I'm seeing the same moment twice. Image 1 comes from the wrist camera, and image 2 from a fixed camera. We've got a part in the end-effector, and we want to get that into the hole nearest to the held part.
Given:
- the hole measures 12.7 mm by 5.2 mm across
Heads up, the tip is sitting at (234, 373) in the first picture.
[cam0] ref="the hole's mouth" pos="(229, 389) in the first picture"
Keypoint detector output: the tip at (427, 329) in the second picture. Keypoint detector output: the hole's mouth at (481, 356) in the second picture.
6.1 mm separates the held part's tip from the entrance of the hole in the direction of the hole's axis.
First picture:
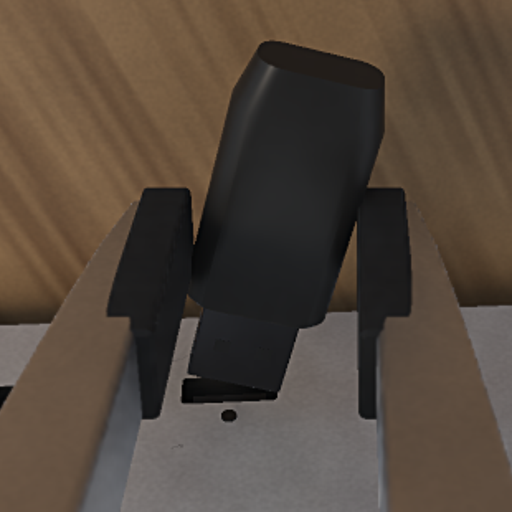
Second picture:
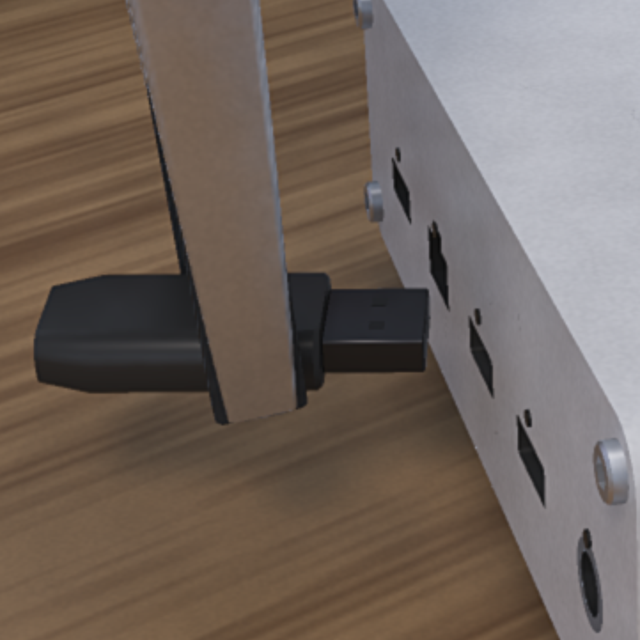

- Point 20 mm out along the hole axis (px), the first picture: (222, 266)
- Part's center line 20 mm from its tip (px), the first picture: (270, 247)
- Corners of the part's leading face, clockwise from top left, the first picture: (190, 352), (281, 371), (279, 394), (186, 375)
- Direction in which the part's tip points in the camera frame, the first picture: [-0.26, 0.84, 0.47]
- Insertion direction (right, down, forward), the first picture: [-0.01, 0.87, 0.50]
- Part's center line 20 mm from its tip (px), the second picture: (258, 331)
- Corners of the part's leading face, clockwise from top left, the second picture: (429, 286), (430, 318), (425, 373), (424, 340)
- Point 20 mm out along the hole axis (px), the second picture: (314, 380)
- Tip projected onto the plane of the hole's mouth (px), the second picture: (478, 322)
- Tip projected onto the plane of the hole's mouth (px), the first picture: (236, 409)

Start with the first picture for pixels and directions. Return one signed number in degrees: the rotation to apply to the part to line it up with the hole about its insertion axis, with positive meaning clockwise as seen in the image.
-4

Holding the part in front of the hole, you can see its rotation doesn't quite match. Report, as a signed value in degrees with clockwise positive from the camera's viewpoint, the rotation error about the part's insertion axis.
+4 degrees

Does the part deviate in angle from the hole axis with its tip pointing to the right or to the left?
Left

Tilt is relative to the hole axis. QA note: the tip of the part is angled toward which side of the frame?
Left

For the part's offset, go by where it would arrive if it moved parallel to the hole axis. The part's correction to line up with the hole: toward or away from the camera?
Away

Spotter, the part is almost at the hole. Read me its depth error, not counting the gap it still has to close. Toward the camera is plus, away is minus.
+4.1 mm

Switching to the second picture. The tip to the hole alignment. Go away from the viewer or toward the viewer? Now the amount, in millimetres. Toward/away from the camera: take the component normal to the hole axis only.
1.1 mm away

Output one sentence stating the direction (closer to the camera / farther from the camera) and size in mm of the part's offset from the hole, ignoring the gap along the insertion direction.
The part is 1.1 mm closer to the camera.
